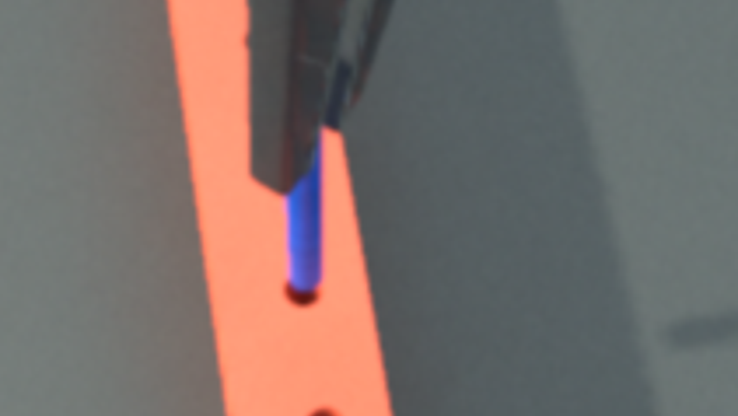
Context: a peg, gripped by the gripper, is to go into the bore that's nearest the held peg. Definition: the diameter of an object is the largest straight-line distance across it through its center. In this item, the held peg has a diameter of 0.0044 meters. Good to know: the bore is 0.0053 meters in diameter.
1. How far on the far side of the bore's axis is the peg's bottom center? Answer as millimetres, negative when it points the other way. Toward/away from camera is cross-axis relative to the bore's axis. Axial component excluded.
-3
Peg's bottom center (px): (306, 275)
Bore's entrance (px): (303, 289)
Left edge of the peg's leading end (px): (288, 275)
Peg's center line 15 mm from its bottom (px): (304, 215)
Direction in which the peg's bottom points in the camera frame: [0.01, 0.33, 0.94]
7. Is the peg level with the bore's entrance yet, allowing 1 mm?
No
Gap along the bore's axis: 10 mm
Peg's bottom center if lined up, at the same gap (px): (303, 252)
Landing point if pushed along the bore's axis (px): (305, 311)
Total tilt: 2°
